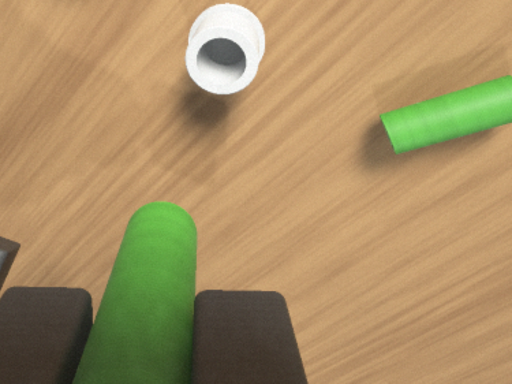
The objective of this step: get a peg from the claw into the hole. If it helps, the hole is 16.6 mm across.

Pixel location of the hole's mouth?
(221, 61)
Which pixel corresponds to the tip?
(161, 235)
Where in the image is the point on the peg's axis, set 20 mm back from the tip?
(148, 304)
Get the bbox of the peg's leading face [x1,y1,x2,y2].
[126, 201, 197, 267]
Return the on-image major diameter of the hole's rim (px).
50
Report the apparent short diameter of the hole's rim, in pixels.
46
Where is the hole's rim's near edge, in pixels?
(227, 38)
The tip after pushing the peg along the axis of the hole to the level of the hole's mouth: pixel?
(202, 102)
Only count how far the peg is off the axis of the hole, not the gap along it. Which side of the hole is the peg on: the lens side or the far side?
the far side
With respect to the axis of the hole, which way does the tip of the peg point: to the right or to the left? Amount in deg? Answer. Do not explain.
4° left
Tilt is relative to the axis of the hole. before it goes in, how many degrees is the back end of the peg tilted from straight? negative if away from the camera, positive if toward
+15°
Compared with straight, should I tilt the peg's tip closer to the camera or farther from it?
Closer to the camera.
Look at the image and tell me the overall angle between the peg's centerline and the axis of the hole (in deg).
16
